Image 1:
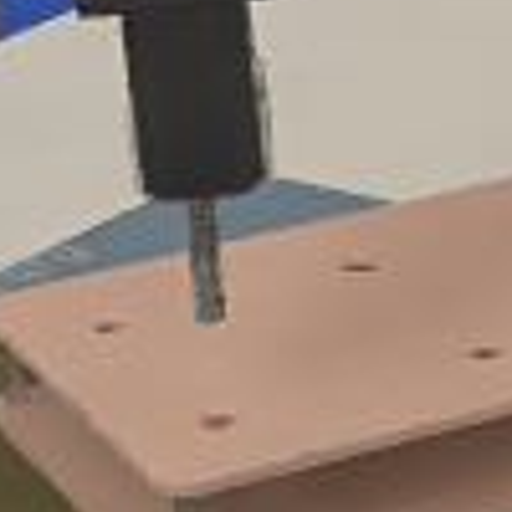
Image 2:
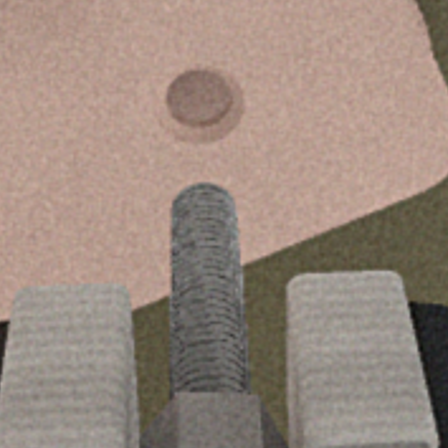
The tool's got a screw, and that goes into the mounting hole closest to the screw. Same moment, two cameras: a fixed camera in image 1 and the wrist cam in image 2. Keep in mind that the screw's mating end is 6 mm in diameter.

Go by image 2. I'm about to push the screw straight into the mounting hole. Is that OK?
Yes. It's lined up and straight, so slide it straight in.
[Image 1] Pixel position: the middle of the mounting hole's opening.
[218, 416]
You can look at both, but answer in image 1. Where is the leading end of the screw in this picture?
[209, 318]
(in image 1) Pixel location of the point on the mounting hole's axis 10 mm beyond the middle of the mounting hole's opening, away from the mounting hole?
[214, 365]
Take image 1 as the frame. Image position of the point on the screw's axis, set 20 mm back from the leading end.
[201, 214]
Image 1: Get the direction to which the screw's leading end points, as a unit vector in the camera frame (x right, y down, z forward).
[0.06, 0.96, 0.26]
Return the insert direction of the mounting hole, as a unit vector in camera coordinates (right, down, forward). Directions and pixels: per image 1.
[0.06, 0.96, 0.26]
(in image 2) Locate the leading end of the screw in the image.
[203, 209]
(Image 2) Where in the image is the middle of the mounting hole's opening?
[198, 104]
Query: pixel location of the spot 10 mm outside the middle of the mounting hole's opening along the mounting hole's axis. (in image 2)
[200, 155]
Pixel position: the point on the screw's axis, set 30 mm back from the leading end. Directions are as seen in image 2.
[212, 443]
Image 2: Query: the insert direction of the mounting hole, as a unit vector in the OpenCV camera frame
[-0.05, -0.42, 0.91]
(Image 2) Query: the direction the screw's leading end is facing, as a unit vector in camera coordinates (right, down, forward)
[-0.06, -0.42, 0.91]
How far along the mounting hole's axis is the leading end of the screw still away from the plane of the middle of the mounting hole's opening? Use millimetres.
19 mm
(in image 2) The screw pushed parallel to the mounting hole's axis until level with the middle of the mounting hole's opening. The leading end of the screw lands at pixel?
[200, 105]
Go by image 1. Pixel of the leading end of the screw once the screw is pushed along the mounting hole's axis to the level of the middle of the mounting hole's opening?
[217, 417]
